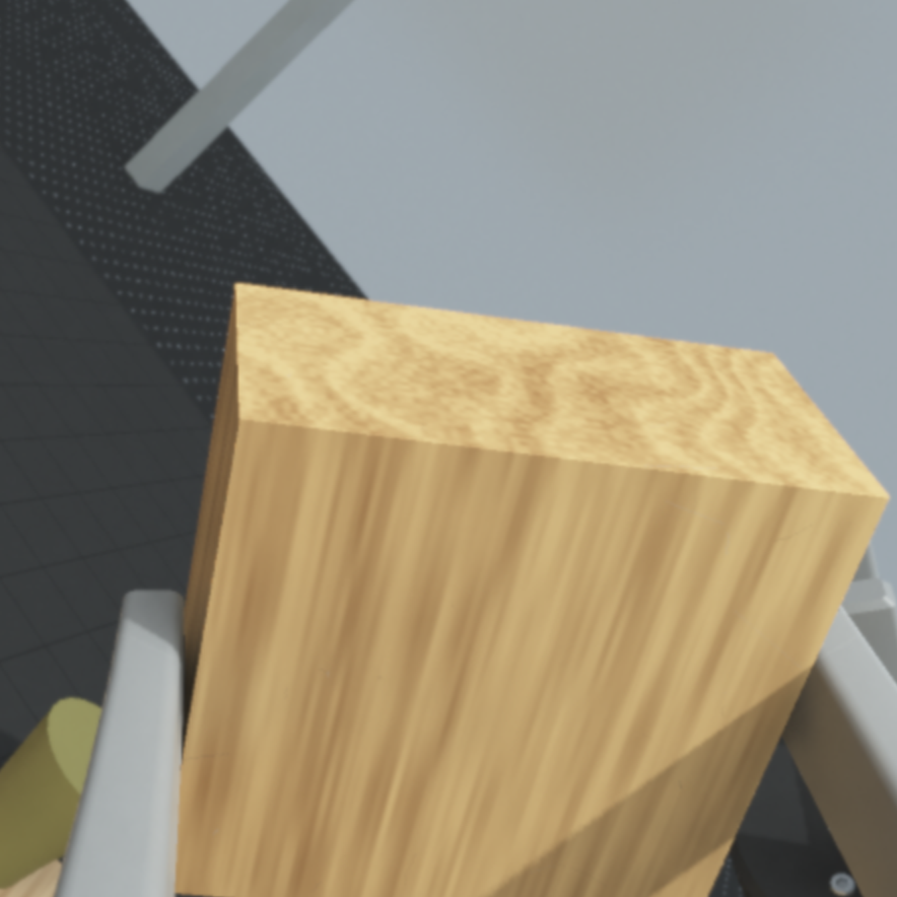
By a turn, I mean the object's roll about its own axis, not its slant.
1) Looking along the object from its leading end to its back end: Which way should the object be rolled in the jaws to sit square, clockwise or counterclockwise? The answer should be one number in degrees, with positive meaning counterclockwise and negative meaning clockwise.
-8
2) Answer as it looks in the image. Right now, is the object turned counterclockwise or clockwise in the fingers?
Clockwise
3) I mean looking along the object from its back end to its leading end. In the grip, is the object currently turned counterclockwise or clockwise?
Clockwise
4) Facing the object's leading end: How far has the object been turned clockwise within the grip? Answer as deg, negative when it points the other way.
-8
